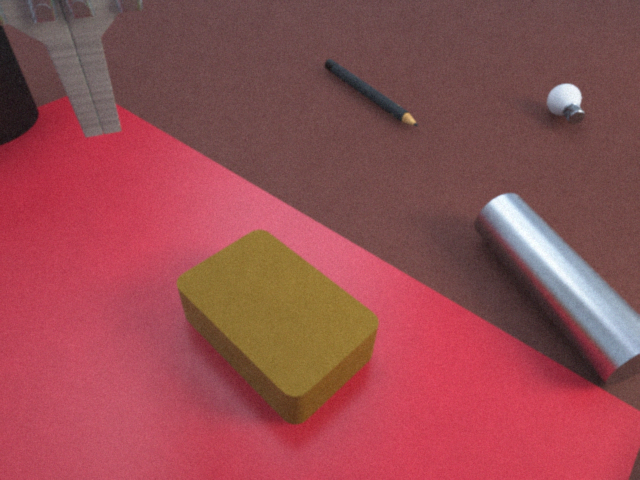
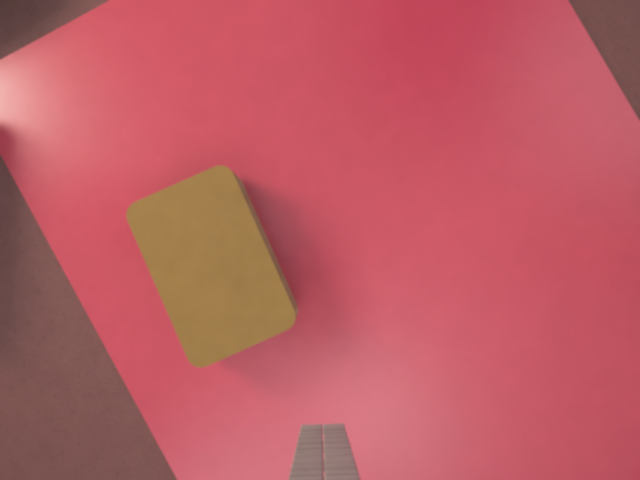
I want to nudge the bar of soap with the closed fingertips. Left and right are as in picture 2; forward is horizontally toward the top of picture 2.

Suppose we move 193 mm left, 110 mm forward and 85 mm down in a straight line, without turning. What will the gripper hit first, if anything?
The steel rod
